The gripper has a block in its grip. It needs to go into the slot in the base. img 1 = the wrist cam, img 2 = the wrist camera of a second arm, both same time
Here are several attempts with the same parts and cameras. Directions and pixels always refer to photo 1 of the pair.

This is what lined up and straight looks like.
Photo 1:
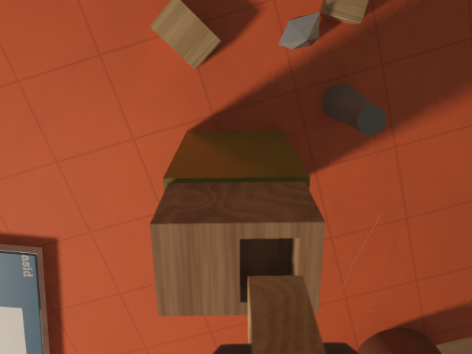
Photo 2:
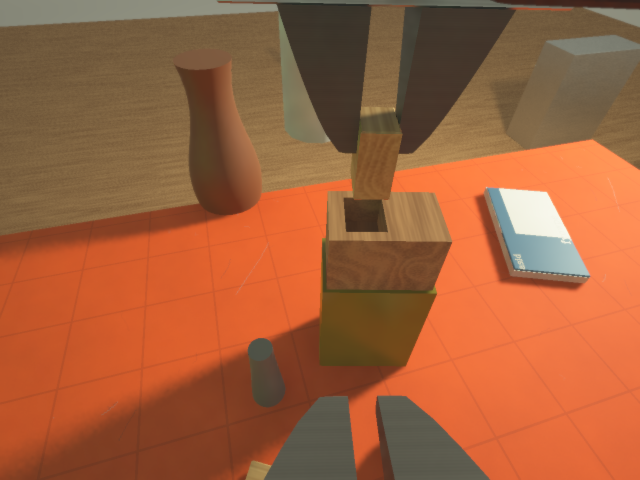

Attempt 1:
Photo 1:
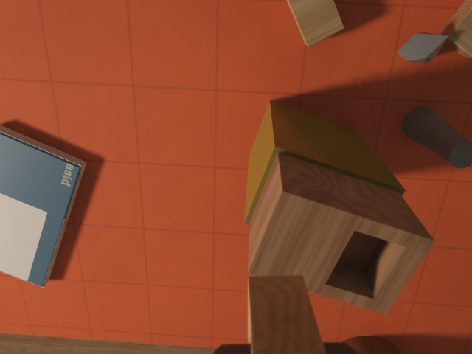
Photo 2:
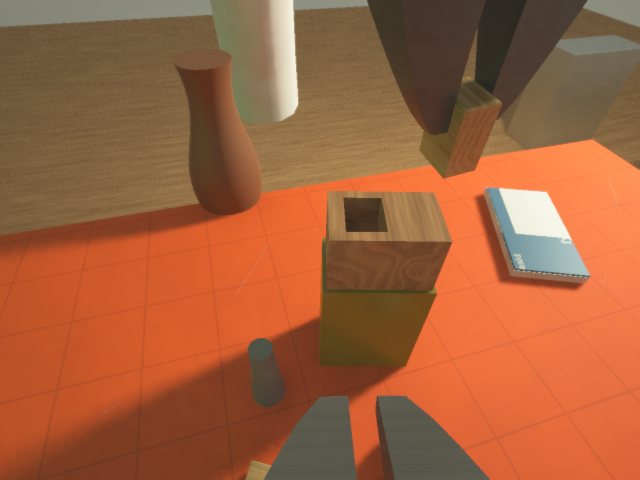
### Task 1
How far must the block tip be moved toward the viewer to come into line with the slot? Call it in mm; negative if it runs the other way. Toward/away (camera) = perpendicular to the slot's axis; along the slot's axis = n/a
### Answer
-13.6
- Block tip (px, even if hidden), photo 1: [274, 304]
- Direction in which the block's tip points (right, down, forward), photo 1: [-0.01, -0.34, 0.94]
